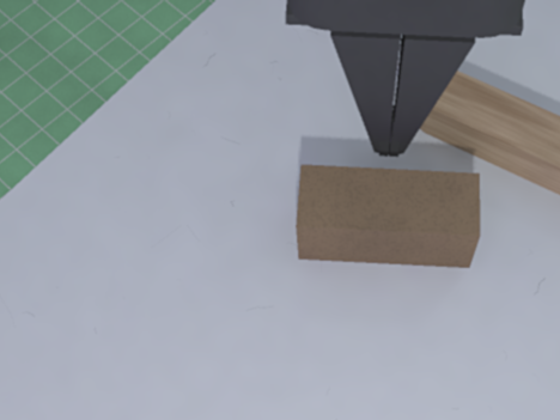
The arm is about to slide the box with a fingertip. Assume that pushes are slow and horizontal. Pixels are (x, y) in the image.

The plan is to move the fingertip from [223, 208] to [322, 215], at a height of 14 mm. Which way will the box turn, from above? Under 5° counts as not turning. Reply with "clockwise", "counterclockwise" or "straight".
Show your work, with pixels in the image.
In the image, it goes mostly right.
The center of mass is at [387, 217]. Projected to the push's height, it's at [386, 221].
The push's line passes through the center of mass.
Pushing right, through the center of mass, slides it with almost no turn.
Answer: straight
